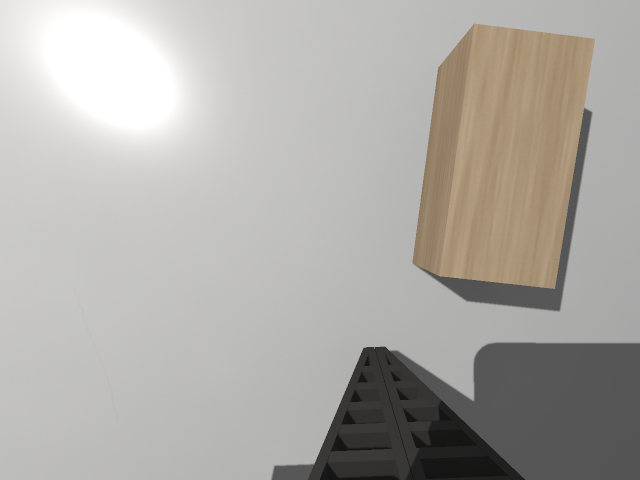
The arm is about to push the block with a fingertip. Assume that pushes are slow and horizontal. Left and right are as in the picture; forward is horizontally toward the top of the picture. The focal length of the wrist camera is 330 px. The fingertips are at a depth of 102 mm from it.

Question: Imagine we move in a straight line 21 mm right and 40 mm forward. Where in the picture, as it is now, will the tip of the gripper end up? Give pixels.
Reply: (445, 233)

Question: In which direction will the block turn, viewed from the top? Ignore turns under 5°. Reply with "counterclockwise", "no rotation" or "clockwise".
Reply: no rotation

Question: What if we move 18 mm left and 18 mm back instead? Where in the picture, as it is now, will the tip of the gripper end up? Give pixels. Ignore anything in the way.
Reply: (316, 418)
